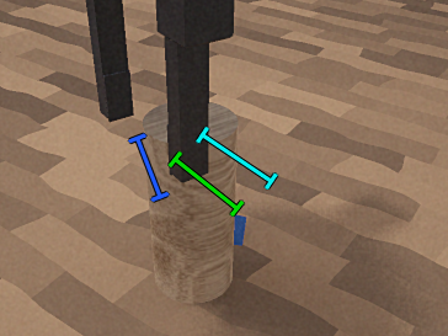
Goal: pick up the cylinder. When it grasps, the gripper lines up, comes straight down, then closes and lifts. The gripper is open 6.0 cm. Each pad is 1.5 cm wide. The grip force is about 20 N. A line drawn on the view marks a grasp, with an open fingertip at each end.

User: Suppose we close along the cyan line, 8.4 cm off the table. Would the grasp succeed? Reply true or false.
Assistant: false
